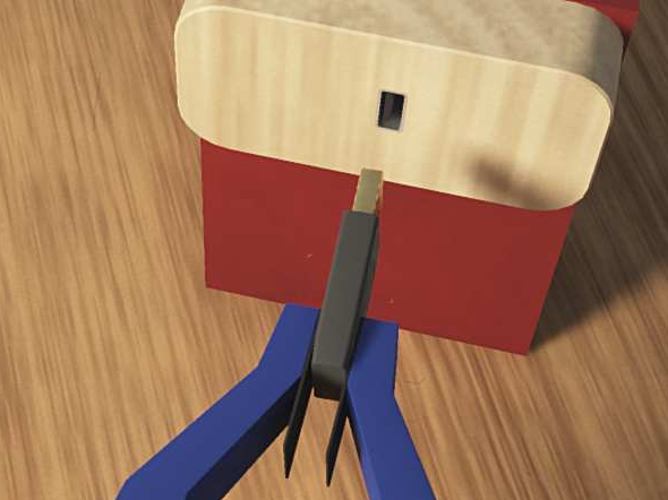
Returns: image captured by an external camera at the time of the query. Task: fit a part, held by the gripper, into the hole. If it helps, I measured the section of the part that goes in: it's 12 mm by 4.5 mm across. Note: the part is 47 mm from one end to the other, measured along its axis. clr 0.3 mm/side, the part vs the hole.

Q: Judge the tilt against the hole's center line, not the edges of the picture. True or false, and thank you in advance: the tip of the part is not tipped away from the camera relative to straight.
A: True

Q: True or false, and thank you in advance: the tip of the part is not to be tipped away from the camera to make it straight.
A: False

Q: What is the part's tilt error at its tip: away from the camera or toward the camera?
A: The tip is off by 3° toward the camera.

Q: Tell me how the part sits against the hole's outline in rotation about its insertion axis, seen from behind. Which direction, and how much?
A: Counterclockwise, 4 degrees
